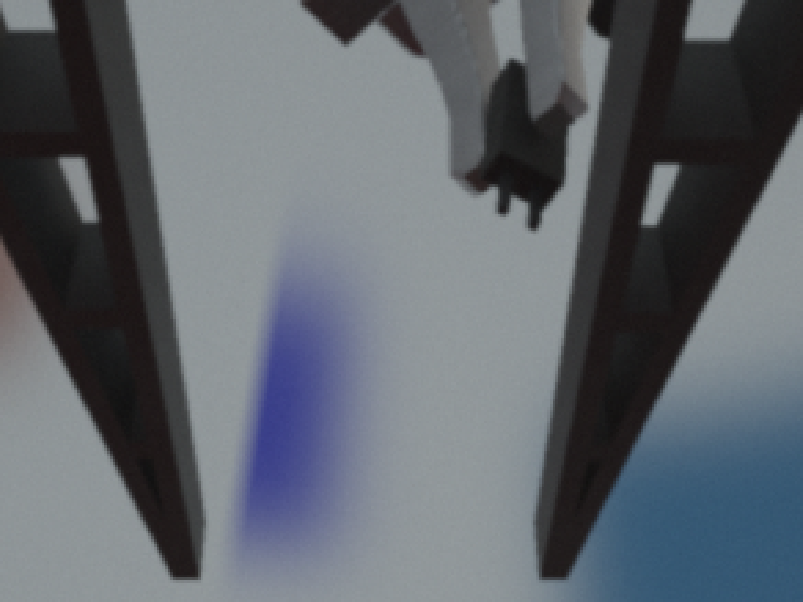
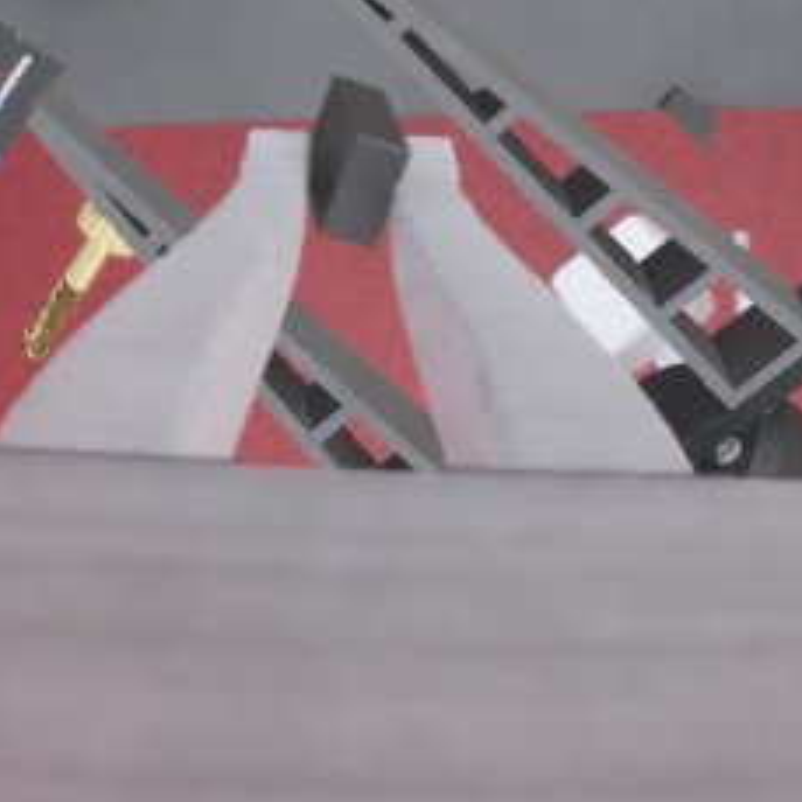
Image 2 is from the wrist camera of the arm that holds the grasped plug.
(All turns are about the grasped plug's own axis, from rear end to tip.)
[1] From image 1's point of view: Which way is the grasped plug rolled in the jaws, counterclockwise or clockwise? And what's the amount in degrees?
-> counterclockwise, 18 deg

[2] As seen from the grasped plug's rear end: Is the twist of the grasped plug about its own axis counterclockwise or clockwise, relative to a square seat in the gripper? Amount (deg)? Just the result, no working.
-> clockwise, 18 deg
